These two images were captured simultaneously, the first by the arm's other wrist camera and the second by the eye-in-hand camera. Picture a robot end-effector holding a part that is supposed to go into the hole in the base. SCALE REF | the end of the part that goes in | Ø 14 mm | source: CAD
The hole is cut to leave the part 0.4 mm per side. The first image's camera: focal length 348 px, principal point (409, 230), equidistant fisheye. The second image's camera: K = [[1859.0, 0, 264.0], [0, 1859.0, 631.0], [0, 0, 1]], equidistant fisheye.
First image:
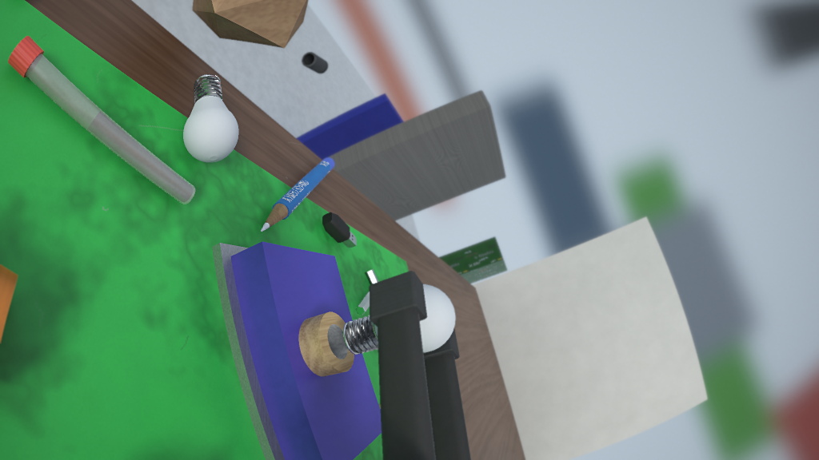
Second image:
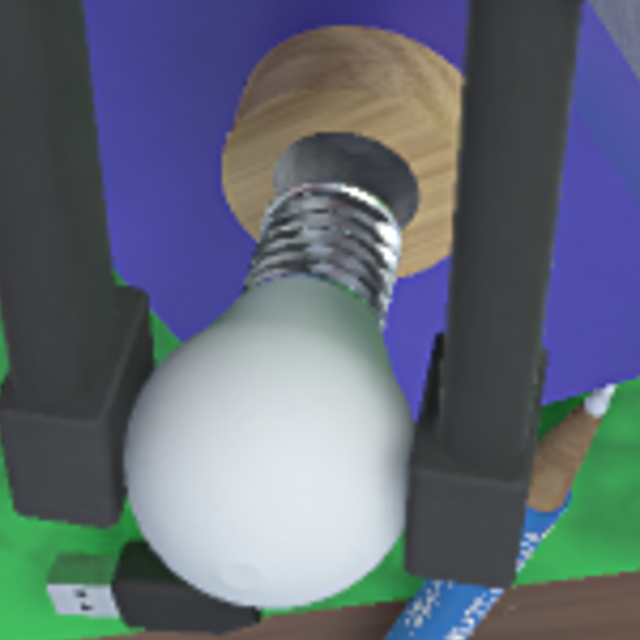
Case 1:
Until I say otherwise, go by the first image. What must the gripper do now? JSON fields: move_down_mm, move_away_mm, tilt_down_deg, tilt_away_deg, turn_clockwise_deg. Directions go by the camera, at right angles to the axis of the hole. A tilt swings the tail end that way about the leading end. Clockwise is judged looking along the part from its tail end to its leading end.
{"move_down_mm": -0.1, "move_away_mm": 0.1, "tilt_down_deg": 0, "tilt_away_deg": 0, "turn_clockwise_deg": 0}
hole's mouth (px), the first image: (338, 341)
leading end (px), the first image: (351, 338)
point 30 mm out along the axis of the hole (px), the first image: (405, 322)
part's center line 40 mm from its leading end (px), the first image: (446, 310)
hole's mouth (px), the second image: (346, 188)
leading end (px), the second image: (334, 230)
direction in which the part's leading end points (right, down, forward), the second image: [0.20, -0.80, 0.56]
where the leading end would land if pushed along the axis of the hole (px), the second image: (346, 187)
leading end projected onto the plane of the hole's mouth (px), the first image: (338, 342)
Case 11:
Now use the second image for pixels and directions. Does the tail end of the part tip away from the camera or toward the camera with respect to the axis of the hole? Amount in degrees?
0 degrees
